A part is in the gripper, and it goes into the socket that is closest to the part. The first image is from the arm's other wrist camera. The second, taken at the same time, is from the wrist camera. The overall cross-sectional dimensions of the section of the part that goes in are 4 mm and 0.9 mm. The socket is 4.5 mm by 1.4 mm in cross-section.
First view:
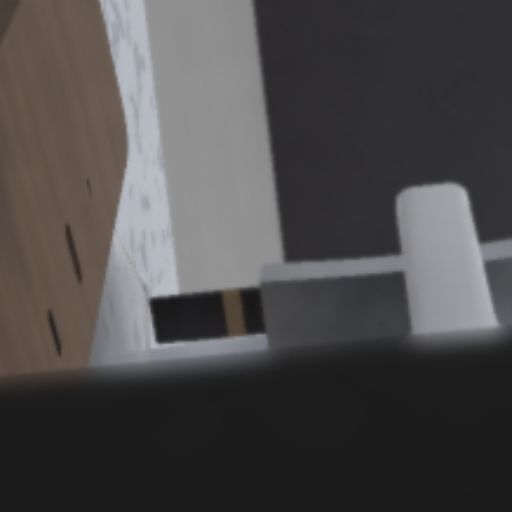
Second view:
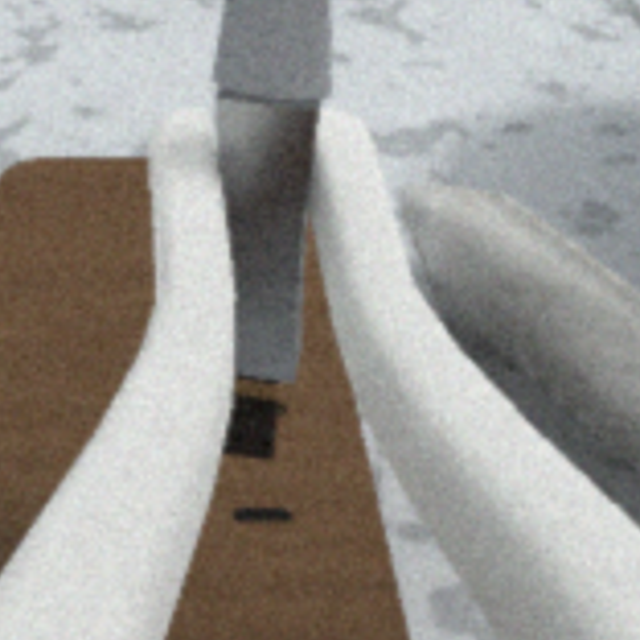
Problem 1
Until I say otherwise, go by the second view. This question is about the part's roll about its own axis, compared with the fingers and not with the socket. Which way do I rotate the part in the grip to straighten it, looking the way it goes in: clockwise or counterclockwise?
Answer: counterclockwise
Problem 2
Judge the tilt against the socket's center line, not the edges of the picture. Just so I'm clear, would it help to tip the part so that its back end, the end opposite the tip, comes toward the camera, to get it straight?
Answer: No
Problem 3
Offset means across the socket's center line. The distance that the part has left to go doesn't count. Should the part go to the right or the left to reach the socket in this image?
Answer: The right
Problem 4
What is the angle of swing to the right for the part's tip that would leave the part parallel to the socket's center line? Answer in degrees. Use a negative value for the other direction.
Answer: 0
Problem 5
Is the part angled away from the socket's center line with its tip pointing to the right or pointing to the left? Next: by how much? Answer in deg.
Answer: 0°
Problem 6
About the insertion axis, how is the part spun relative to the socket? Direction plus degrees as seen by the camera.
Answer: CW 14°
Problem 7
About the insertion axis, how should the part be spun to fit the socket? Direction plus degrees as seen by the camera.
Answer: CCW 14°
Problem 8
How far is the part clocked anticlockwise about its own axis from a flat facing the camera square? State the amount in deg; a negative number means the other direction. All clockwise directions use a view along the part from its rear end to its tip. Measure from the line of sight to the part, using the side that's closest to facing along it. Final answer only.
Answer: -6
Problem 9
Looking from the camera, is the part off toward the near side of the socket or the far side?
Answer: Near side
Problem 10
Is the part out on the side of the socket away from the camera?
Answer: No
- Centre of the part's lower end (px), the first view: (153, 321)
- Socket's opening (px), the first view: (54, 333)
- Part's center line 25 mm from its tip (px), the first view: (476, 288)
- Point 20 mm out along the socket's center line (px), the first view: (301, 303)
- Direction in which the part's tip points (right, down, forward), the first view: [-0.99, 0.11, 0.06]
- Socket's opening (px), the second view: (262, 515)
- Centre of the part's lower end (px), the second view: (246, 453)
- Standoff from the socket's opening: 9 mm
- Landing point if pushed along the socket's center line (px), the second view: (240, 542)
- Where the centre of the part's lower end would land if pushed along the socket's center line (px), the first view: (44, 334)
